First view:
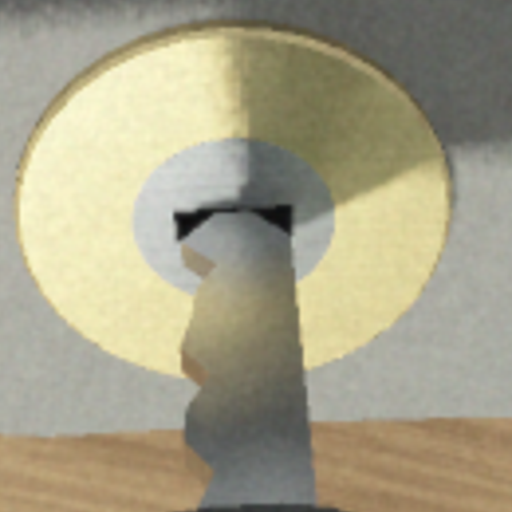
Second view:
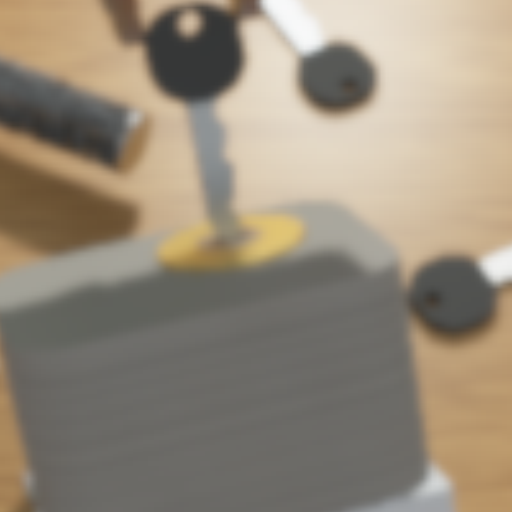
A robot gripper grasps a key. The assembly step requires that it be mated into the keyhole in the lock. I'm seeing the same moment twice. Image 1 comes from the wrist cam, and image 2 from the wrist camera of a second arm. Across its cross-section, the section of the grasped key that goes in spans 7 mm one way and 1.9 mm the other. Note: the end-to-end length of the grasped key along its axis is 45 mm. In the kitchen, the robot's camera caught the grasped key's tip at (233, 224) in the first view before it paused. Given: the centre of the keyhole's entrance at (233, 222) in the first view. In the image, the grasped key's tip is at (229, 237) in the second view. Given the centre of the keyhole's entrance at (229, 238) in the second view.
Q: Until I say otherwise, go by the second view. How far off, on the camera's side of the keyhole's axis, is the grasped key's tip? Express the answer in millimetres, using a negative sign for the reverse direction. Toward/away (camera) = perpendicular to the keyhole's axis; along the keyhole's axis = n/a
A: 0.0
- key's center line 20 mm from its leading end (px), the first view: (244, 434)
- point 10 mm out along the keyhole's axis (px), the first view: (238, 318)
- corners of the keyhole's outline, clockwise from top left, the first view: (173, 210), (292, 204), (293, 235), (176, 241)
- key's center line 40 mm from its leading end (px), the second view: (190, 30)
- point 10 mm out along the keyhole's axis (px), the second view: (220, 187)
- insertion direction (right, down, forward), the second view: [0.18, 0.91, 0.36]
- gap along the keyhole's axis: 0.2 mm
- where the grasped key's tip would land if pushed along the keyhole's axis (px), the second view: (229, 238)
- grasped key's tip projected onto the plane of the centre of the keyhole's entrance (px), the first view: (233, 222)
